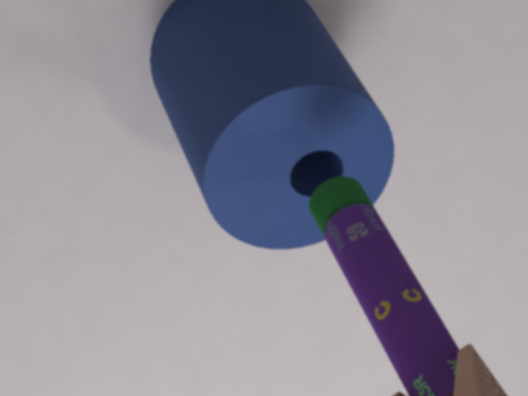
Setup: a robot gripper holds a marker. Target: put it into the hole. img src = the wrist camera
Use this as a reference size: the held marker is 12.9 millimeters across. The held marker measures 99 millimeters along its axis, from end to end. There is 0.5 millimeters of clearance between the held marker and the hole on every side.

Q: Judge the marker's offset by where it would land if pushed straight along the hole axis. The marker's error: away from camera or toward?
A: Toward the camera.
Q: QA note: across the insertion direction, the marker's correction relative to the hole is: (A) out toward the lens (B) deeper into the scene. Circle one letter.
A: B
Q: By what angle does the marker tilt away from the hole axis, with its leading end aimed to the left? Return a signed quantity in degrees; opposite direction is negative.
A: 0.0
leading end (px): x=334, y=196
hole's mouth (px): x=317, y=174
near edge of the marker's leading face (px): x=325, y=181
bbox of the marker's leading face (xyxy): [311, 177, 357, 215]
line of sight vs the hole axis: 44.6°
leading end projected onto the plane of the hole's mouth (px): x=307, y=149
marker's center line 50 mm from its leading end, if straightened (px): x=433, y=371
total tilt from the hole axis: 0.0°
